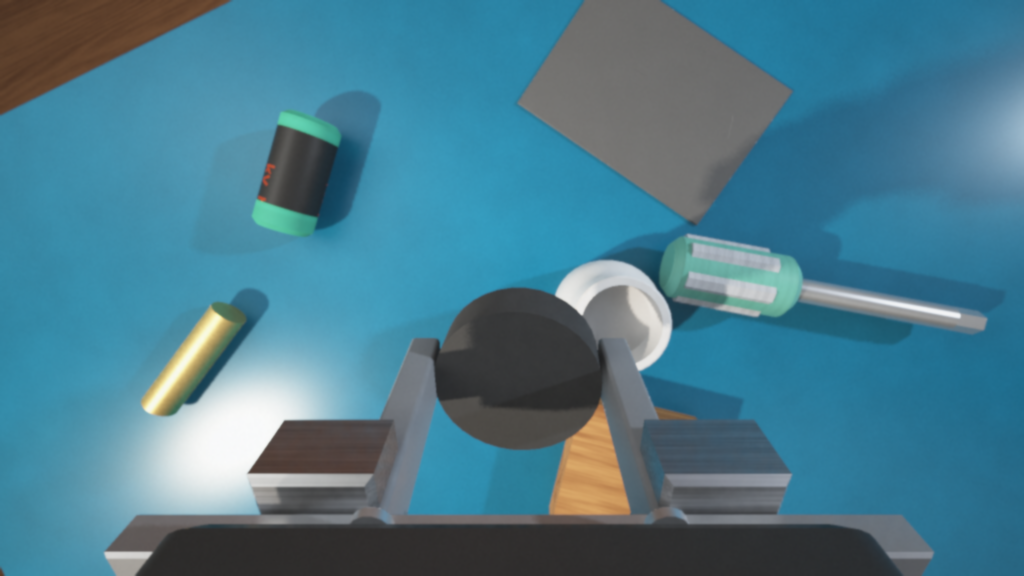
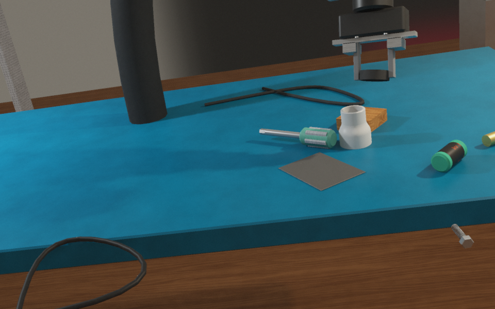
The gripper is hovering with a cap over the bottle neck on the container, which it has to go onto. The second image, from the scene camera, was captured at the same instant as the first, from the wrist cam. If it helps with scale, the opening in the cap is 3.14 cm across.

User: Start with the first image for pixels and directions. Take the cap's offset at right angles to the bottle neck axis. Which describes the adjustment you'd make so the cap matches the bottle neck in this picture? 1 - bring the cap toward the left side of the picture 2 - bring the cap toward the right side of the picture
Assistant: 2
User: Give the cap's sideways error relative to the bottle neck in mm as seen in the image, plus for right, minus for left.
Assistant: -28.9 mm
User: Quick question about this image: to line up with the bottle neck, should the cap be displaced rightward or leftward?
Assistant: It should be displaced rightward.
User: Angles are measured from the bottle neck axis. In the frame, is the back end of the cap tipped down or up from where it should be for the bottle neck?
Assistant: down
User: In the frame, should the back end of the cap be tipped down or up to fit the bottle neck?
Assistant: up
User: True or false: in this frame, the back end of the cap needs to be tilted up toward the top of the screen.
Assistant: True
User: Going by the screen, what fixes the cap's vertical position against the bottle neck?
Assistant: Bring it higher
